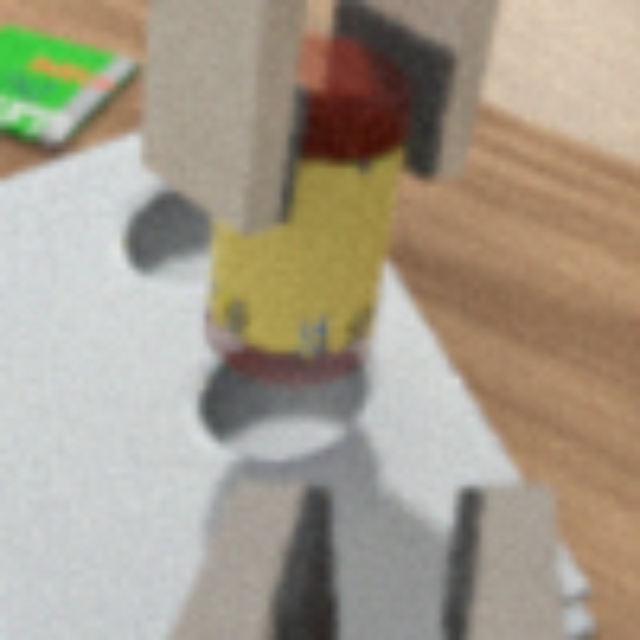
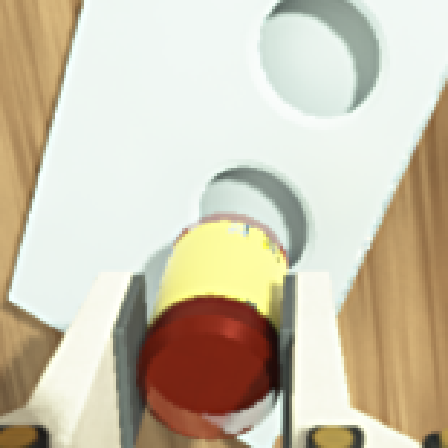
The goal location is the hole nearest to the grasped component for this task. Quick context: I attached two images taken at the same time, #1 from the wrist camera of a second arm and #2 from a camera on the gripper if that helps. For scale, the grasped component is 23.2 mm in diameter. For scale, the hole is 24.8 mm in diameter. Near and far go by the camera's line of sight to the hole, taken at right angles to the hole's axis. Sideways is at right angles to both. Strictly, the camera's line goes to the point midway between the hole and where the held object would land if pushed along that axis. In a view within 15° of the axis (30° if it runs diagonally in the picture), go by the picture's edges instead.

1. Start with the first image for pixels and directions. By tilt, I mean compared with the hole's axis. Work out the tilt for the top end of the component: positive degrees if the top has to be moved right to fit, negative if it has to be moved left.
-18.2°
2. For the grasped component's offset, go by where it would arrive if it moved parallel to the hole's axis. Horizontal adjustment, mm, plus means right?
-1.9 mm
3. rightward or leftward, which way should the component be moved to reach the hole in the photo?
leftward
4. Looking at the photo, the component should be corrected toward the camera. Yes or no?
No
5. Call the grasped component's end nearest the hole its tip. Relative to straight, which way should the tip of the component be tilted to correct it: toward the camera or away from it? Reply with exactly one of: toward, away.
away
